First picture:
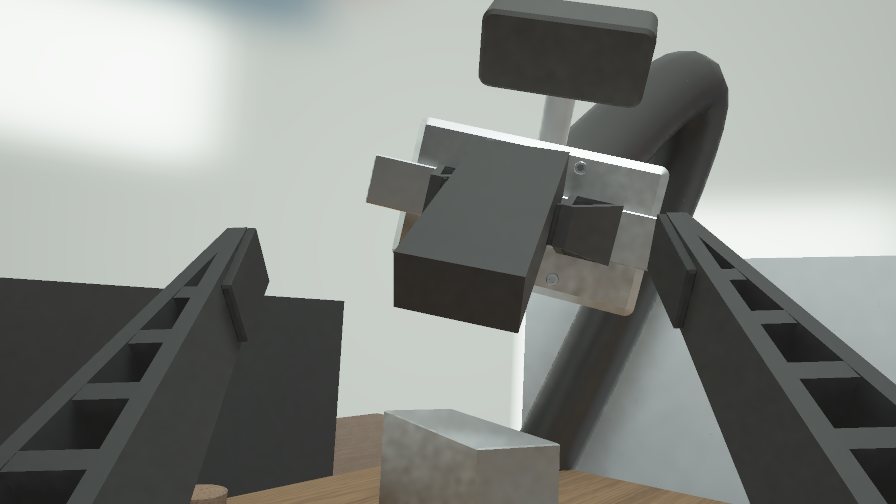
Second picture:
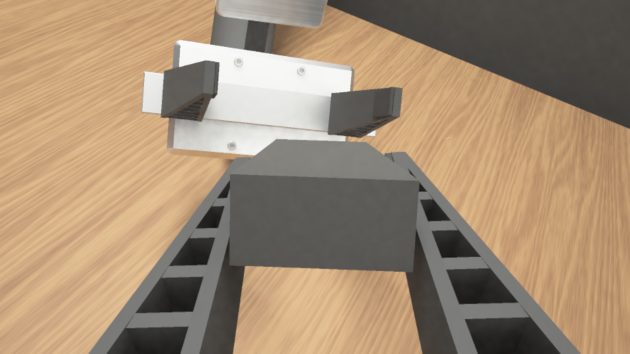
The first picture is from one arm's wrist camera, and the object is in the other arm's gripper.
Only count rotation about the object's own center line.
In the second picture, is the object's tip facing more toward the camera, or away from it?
away

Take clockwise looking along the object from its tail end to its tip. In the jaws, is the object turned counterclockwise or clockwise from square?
clockwise

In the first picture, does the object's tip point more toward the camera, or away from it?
toward
